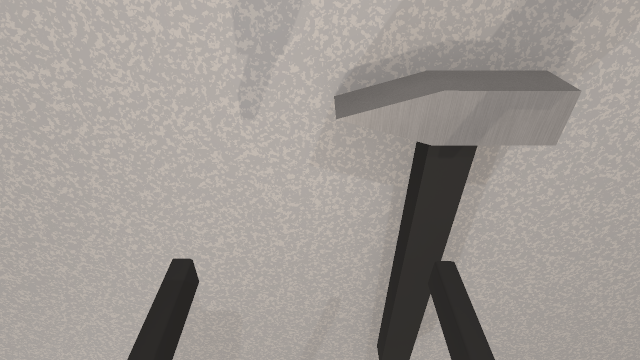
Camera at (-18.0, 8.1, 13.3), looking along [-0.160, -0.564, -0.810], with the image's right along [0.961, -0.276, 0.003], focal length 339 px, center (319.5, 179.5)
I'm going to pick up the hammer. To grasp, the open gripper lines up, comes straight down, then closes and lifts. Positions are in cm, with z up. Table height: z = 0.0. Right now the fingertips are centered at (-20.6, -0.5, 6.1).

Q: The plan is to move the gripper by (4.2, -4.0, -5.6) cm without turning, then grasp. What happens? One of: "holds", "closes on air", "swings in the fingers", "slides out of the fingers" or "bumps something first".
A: holds
